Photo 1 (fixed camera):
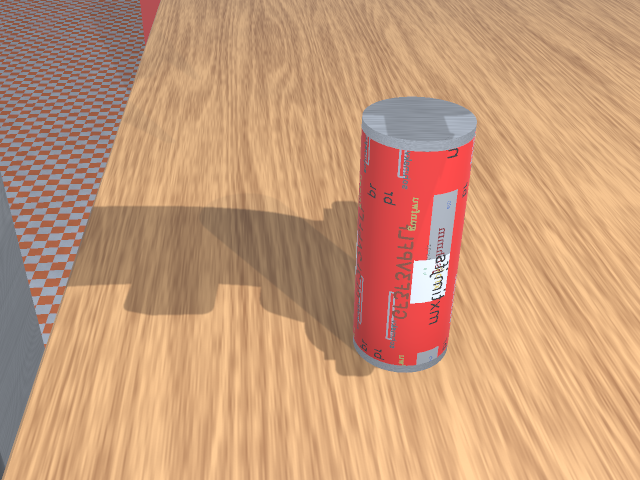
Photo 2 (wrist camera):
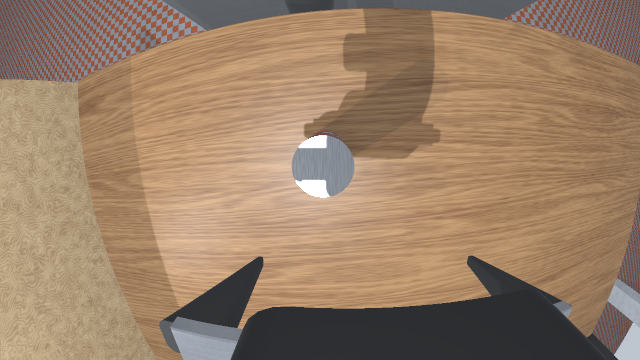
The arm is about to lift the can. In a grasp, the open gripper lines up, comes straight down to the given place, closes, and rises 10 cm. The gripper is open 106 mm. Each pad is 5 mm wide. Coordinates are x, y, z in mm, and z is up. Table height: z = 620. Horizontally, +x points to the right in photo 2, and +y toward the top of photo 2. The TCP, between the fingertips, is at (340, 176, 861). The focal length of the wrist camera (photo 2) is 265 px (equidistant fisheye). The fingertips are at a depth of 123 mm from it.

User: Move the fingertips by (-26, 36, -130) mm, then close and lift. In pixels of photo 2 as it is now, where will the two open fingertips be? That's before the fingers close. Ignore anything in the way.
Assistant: (267, 155) and (380, 158)

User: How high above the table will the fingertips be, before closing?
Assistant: 111 mm

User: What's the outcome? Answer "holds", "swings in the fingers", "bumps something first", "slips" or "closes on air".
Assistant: holds

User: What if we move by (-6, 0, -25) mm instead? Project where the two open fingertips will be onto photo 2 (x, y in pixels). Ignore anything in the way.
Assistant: (263, 239) and (441, 241)

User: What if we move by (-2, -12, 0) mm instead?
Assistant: (262, 279) and (460, 278)

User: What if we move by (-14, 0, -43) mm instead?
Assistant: (258, 227) and (420, 230)

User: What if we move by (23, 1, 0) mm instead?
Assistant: (310, 261) and (501, 254)
